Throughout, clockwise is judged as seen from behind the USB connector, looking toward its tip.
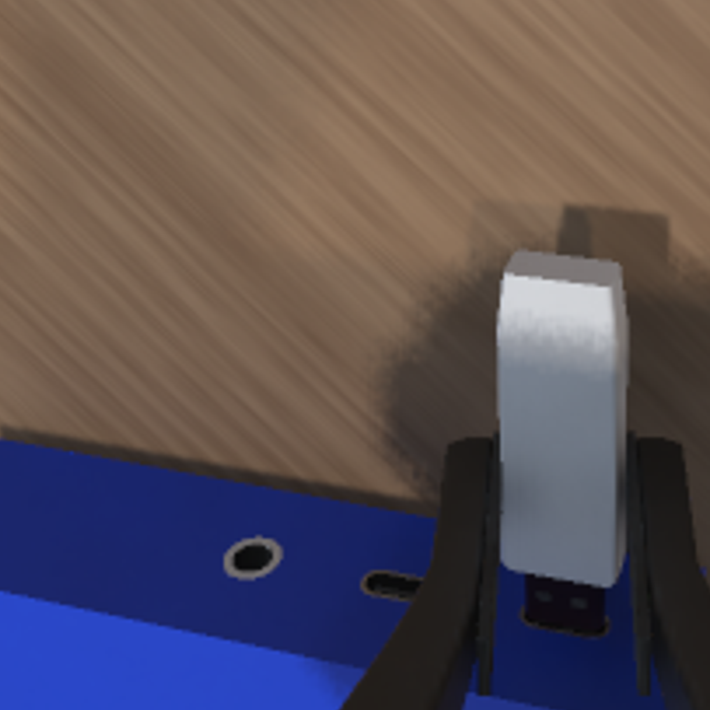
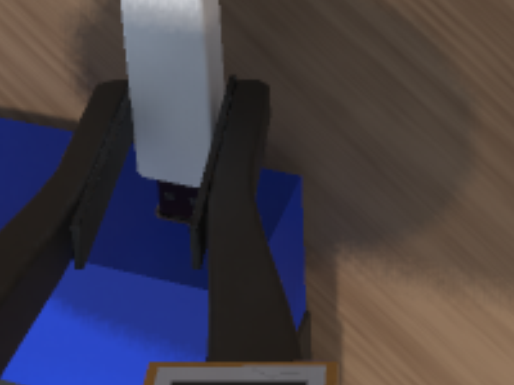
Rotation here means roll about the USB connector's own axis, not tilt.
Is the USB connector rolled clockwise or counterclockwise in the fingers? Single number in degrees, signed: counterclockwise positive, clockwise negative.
-15
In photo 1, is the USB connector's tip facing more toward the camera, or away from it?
away
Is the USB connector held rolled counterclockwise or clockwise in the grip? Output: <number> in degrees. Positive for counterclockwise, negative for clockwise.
-15
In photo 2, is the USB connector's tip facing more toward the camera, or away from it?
away
